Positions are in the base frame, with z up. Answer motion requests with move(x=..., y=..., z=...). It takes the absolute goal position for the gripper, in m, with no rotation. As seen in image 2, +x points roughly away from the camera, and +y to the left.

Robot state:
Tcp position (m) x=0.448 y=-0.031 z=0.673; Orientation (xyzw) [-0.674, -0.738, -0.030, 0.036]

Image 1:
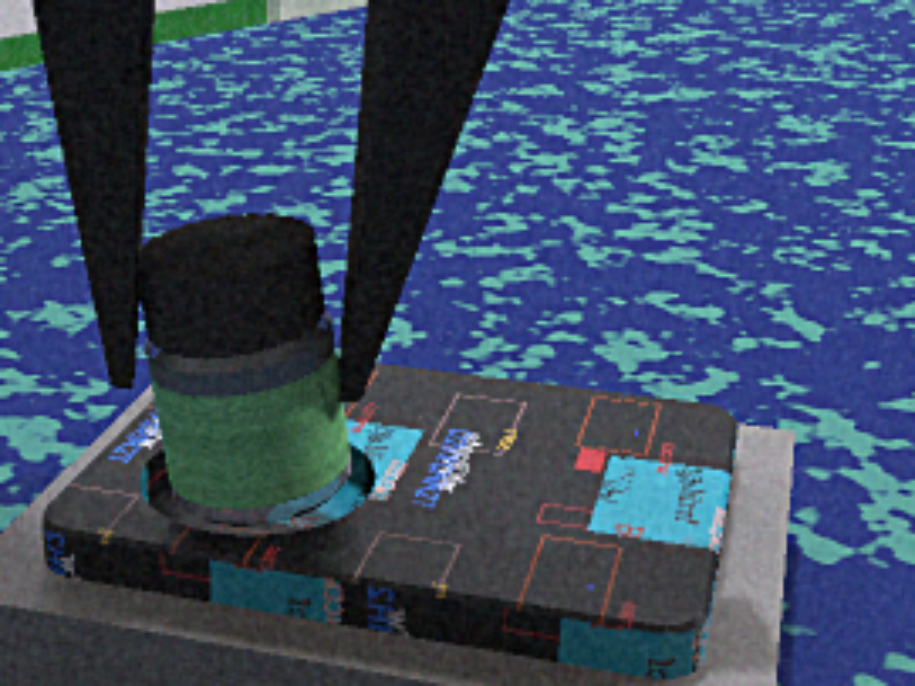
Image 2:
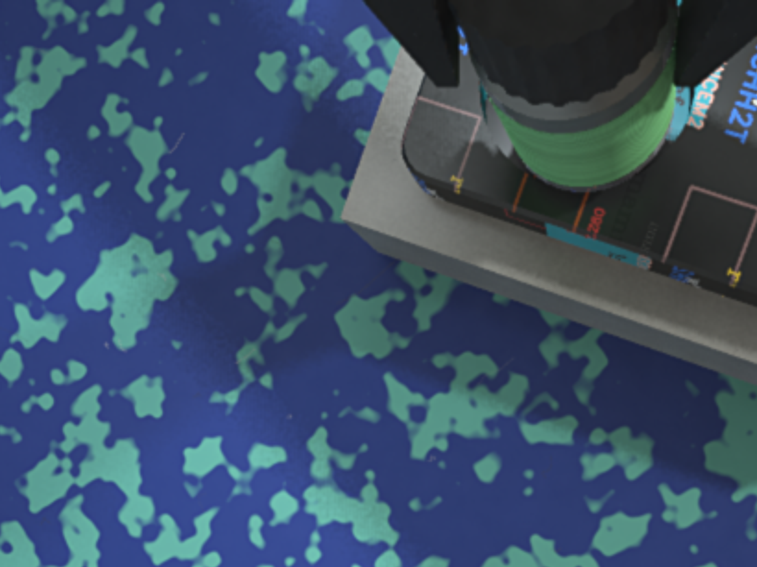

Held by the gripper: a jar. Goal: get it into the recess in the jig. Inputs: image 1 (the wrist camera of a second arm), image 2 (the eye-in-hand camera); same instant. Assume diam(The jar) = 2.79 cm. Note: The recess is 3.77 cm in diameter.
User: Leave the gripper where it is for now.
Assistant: move(x=0.448, y=-0.031, z=0.673)

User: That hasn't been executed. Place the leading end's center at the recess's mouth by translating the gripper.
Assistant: move(x=0.455, y=-0.030, z=0.671)
